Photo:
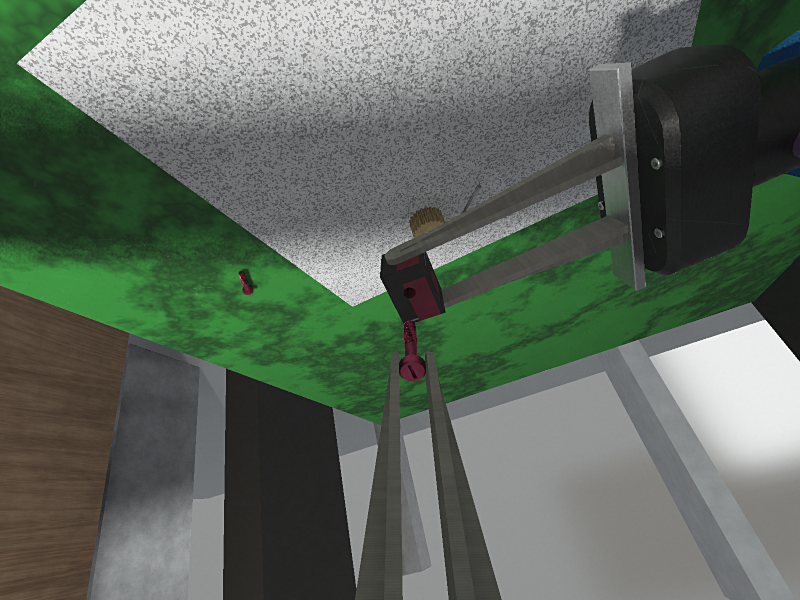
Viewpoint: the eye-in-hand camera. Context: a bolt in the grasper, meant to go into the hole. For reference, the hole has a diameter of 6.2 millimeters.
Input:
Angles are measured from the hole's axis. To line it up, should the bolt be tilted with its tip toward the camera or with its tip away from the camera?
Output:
Tilt it 2.4° with its tip toward the camera.
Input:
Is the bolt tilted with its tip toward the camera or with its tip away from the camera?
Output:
It's tilted 2.4° with its tip away from the camera.
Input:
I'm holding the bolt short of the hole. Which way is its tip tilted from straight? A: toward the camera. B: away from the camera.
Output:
B
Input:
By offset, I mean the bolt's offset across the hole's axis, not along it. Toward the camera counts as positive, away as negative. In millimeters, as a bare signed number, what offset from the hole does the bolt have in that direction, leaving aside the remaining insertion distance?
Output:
-15
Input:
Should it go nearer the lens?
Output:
Yes
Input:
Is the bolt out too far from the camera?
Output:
Yes
